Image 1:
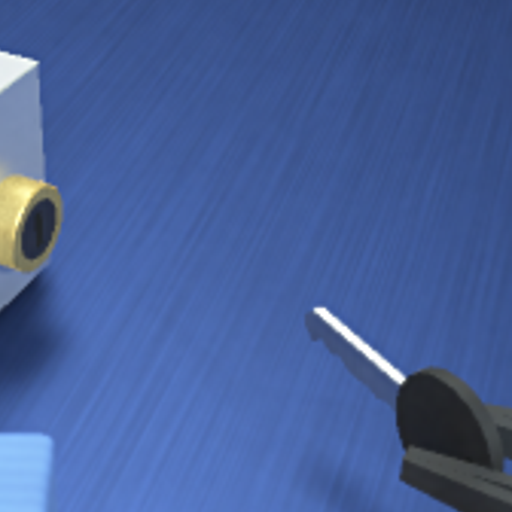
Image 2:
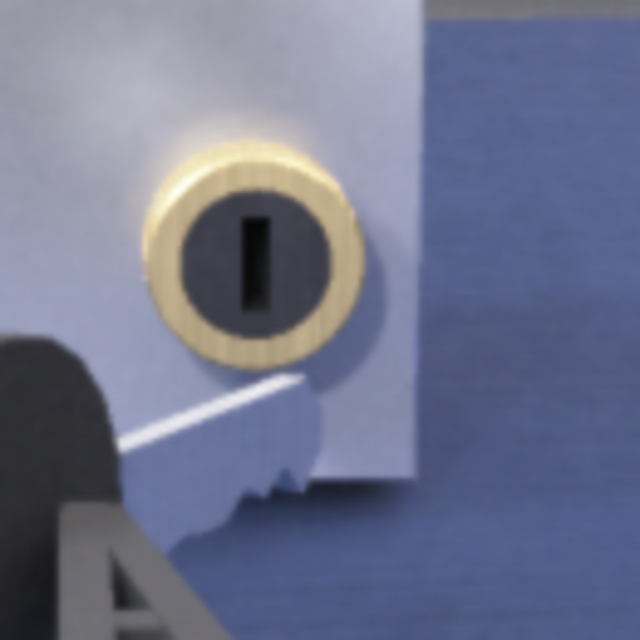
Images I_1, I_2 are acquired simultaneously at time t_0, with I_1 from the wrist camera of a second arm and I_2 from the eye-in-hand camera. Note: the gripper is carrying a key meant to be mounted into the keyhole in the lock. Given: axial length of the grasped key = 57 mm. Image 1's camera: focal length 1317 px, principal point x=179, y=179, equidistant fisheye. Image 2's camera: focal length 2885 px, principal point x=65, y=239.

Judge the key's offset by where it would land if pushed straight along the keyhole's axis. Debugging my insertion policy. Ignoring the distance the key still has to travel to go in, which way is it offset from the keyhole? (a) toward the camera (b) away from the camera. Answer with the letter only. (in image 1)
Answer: a
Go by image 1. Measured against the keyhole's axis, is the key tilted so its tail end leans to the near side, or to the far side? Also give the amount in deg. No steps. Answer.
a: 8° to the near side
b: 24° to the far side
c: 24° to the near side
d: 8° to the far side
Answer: c
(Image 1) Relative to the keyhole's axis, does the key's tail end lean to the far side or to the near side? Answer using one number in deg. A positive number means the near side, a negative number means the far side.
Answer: 24
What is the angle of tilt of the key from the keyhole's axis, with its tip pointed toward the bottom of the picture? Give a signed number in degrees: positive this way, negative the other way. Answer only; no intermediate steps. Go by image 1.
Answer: -18
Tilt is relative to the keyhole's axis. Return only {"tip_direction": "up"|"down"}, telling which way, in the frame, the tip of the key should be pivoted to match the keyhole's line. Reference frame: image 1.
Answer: {"tip_direction": "down"}
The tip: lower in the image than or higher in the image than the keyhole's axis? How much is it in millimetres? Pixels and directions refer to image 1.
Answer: 0.4 mm higher
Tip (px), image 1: x=308, y=316
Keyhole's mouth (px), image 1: x=38, y=229
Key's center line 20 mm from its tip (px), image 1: x=369, y=370
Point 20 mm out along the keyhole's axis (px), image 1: x=116, y=255
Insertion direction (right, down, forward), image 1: [-0.88, -0.26, 0.40]
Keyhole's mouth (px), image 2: x=255, y=264
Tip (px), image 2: x=310, y=427
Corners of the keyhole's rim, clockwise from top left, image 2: x=241, y=216, x=270, y=216, x=269, y=312, x=240, y=312
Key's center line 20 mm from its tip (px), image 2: x=178, y=484
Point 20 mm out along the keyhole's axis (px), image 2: x=270, y=308
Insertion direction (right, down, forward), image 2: [0.00, -0.18, 0.98]
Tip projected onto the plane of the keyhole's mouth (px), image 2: x=251, y=255
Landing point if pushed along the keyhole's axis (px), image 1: x=37, y=227
